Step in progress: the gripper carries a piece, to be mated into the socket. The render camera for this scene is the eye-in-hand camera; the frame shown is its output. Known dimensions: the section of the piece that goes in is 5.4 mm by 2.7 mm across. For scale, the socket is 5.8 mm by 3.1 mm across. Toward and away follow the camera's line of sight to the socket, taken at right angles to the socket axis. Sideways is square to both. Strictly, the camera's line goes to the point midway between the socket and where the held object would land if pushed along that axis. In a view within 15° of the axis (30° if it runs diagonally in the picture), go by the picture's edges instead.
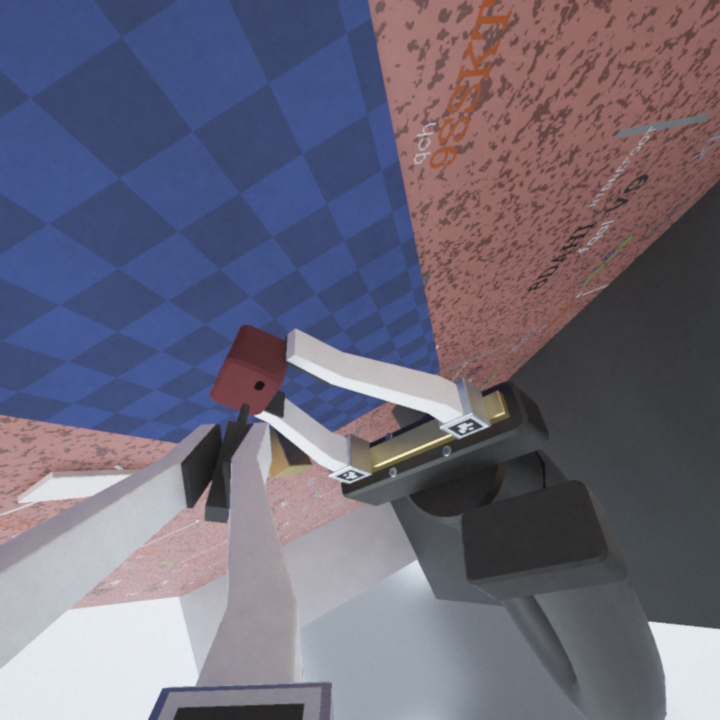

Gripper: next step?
Tilt the piece's rear end 3 degrees left and 9 degrees to the far side, pivoting on its leading end. Turn it 15 degrees clockwise, as seen from its rear end. Shift the piece 2.0 mm right and 0.8 mm to the near side. Then slide it straight in.

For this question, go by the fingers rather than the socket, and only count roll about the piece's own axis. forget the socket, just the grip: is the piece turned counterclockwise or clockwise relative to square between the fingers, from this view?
clockwise

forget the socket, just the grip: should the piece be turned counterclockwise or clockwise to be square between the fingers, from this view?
counterclockwise
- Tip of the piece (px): x=245, y=408
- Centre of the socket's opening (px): x=259, y=385
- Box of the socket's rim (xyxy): [253, 380, 265, 390]
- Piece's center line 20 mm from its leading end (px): x=231, y=459
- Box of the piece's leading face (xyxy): [240, 403, 250, 414]
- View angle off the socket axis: 54 degrees
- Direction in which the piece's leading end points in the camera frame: [-0.02, -0.64, 0.77]
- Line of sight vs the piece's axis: 49 degrees
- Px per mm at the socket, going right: 3.0
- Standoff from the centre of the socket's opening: 9.8 mm
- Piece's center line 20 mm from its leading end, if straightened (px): x=226, y=464
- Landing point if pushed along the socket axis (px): x=253, y=385
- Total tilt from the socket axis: 10 degrees
